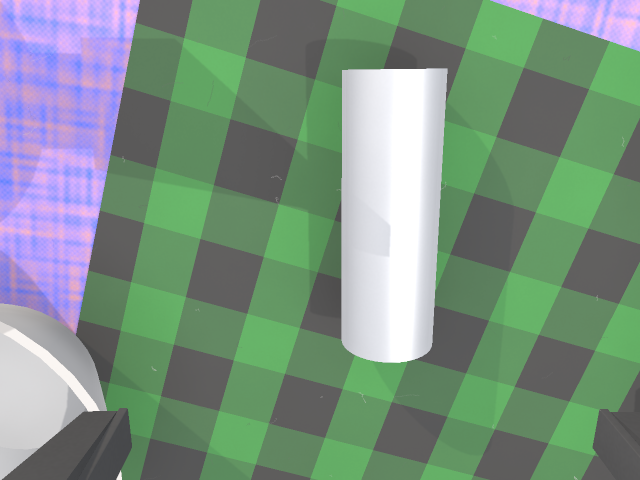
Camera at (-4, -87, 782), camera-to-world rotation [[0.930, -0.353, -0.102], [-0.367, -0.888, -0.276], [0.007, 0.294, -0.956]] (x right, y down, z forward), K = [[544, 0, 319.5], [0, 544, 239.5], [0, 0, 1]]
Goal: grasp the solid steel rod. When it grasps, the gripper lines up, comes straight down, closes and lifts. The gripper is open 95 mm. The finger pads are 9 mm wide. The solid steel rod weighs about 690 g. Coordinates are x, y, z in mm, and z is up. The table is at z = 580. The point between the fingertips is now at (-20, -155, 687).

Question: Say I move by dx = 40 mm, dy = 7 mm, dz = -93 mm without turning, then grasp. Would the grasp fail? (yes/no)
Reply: no

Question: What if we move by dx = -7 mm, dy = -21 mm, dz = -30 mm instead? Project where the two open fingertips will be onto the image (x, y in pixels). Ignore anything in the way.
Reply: (179, 427) and (533, 427)
